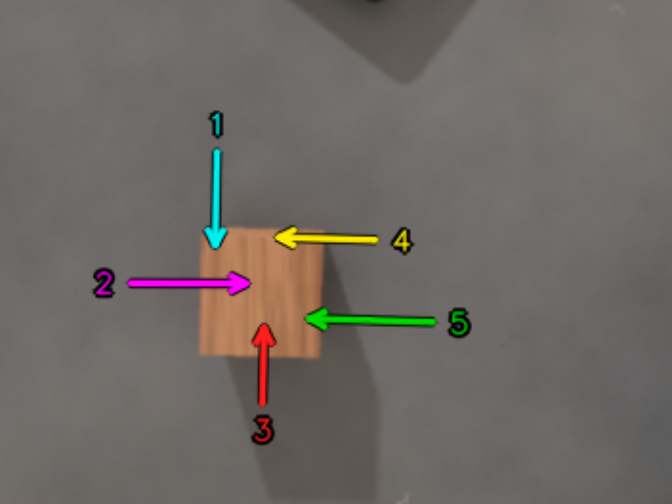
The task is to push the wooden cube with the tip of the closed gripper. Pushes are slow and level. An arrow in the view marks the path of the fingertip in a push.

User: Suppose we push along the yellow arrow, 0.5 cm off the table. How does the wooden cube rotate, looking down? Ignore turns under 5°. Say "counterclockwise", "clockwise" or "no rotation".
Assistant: counterclockwise

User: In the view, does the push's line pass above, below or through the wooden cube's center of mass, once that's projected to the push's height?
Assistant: Above it

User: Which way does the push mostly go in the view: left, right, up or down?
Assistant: left

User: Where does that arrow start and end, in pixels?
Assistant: From [375, 240] to [278, 237]
